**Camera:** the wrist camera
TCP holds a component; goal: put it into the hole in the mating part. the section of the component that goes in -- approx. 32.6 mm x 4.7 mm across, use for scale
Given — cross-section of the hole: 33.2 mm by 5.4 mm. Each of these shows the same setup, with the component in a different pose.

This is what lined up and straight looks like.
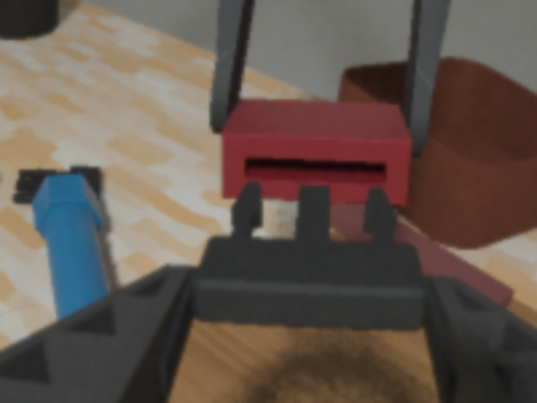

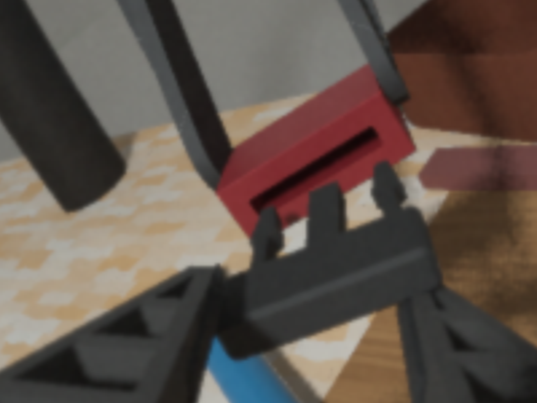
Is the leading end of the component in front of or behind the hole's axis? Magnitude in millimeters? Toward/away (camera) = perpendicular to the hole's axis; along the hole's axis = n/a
Behind, 1.5 mm
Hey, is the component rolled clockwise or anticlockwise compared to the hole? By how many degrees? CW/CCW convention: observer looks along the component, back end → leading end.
Clockwise, 9°
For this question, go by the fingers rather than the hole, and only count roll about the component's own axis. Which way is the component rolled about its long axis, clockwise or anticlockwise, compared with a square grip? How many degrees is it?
Anticlockwise, 26°
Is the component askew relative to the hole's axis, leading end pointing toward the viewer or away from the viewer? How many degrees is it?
0°
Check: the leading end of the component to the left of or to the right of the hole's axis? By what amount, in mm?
Right, 2.8 mm

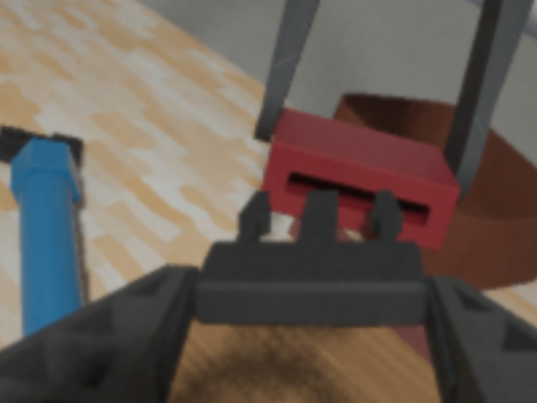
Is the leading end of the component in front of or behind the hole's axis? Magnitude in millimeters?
In front, 3.4 mm
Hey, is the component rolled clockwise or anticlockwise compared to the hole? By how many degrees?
Anticlockwise, 16°
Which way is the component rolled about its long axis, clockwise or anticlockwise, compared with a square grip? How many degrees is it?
Anticlockwise, 4°
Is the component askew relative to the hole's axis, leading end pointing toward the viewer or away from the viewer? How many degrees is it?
Away, 1°
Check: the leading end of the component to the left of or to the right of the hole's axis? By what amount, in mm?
Left, 7.7 mm
